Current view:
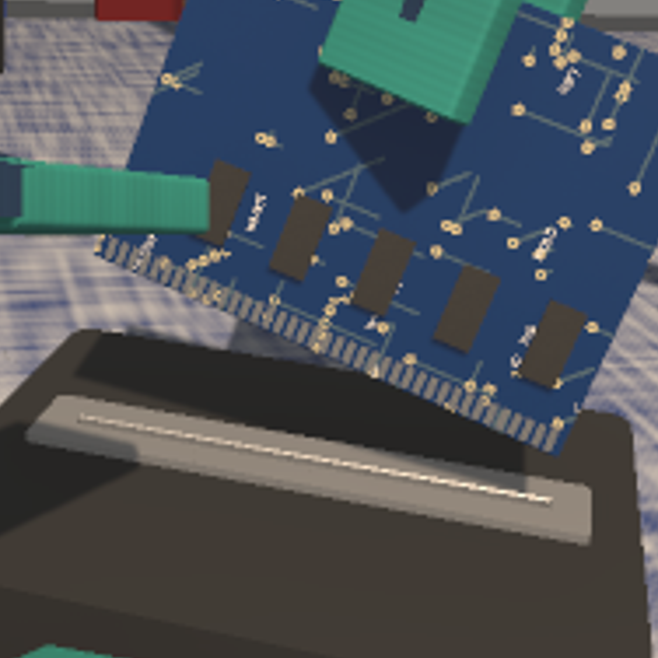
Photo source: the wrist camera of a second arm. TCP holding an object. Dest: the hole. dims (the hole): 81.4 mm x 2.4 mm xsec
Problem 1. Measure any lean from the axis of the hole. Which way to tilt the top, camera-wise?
Toward the camera.
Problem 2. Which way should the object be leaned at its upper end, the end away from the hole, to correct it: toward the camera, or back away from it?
Toward the camera
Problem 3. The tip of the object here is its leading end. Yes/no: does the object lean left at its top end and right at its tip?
no
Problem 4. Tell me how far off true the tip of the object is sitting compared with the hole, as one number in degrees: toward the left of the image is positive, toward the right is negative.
16.9°
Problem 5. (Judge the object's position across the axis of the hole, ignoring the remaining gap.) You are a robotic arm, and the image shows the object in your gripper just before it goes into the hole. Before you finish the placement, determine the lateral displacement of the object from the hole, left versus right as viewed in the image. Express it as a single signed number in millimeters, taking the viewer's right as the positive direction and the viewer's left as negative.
+0.9 mm
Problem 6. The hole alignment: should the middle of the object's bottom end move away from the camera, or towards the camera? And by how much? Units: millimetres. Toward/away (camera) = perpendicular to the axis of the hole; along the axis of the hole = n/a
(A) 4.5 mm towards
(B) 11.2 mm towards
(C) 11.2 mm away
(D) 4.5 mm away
D
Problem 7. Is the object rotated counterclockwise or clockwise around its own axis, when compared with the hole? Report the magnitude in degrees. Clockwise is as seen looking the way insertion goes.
0.3° counterclockwise
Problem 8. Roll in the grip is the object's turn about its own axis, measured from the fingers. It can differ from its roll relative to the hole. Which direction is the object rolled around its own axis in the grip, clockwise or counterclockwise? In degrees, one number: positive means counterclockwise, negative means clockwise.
28.2
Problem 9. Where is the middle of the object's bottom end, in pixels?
[319, 352]
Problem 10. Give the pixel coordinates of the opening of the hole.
[304, 459]
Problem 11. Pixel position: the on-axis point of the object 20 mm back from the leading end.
[367, 238]
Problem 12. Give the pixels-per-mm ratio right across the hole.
5.9
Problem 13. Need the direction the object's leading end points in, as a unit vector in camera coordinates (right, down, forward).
[-0.36, 0.91, 0.20]
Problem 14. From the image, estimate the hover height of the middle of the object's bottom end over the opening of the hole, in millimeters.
22.0
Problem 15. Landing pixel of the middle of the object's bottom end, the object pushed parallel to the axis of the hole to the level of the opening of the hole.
[308, 473]
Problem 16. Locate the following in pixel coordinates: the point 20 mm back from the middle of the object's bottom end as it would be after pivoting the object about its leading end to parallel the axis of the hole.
[330, 234]
